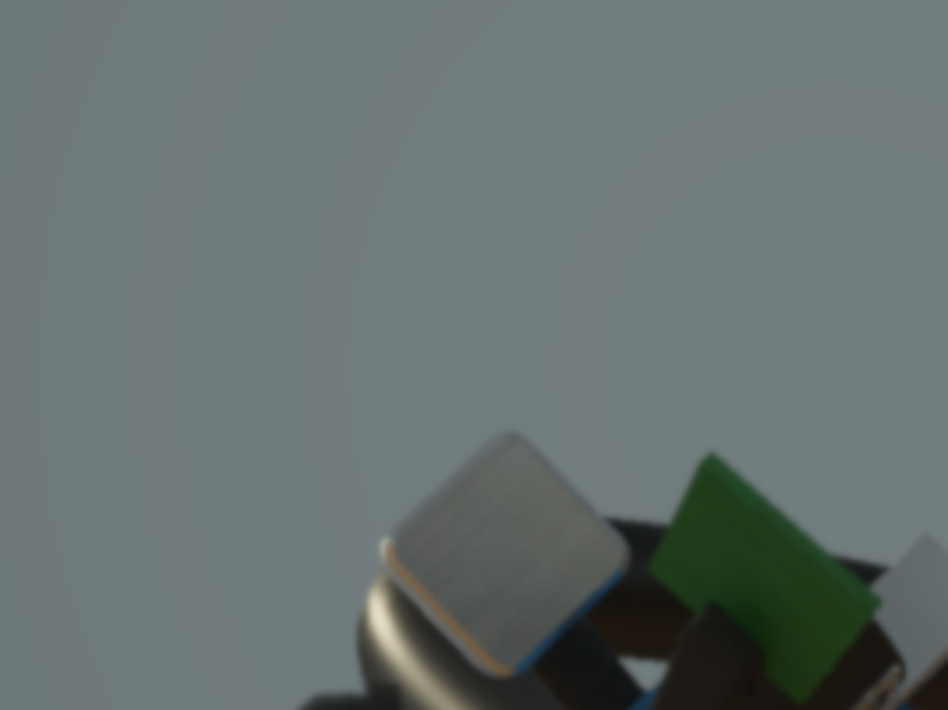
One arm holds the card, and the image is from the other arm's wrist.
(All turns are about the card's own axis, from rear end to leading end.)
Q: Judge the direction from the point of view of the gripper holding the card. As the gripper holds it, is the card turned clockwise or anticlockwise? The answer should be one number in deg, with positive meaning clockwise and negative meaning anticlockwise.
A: 5

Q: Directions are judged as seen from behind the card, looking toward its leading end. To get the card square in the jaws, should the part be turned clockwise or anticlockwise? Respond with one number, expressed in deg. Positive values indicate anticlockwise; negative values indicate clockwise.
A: 5

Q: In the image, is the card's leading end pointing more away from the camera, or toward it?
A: toward

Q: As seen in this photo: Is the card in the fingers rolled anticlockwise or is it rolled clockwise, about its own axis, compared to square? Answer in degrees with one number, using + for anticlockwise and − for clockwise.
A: 5
